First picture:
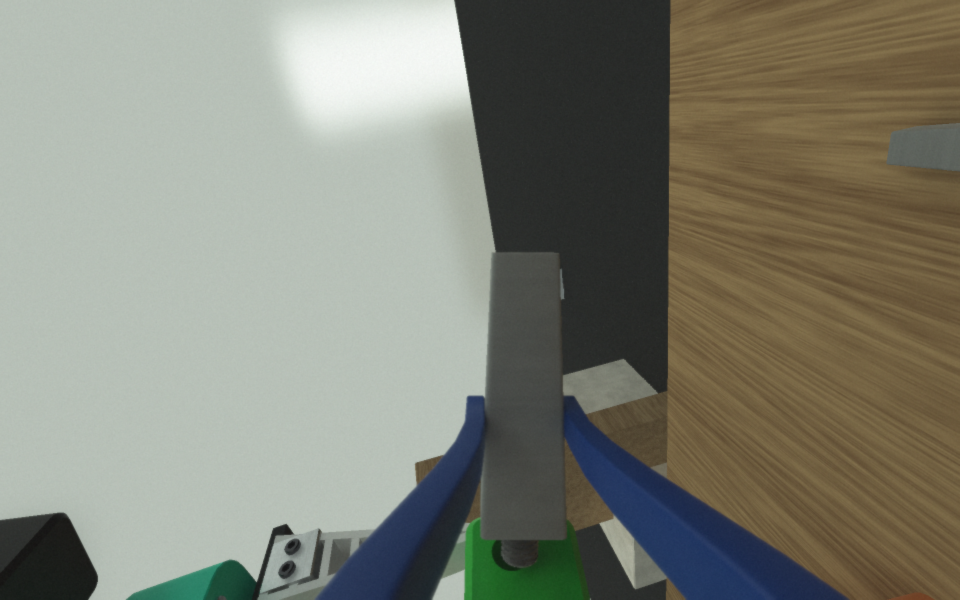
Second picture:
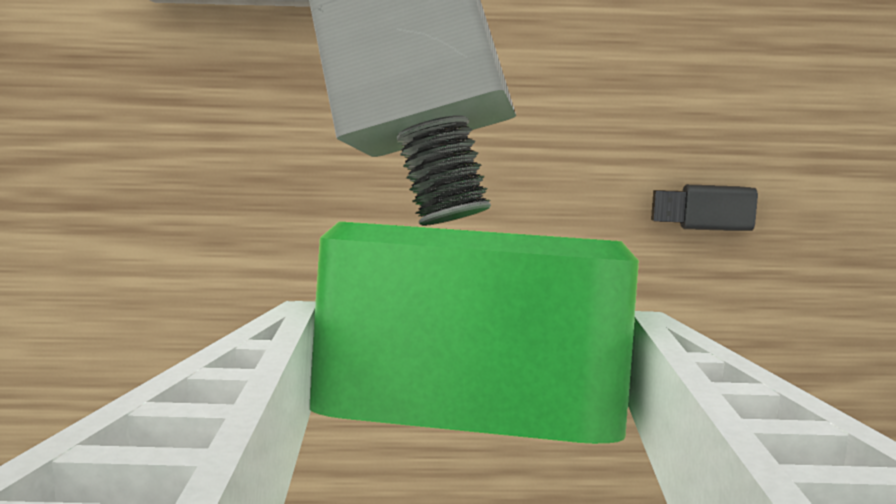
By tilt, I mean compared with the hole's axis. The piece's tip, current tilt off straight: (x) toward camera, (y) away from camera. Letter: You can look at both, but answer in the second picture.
x
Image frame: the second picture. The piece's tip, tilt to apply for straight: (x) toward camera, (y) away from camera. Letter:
y
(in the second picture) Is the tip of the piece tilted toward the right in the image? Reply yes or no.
yes
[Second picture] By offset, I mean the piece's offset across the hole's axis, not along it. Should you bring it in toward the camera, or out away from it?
In toward the camera
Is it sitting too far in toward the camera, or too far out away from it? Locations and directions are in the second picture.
Too far out away from it
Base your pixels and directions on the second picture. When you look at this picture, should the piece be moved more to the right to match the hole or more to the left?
left
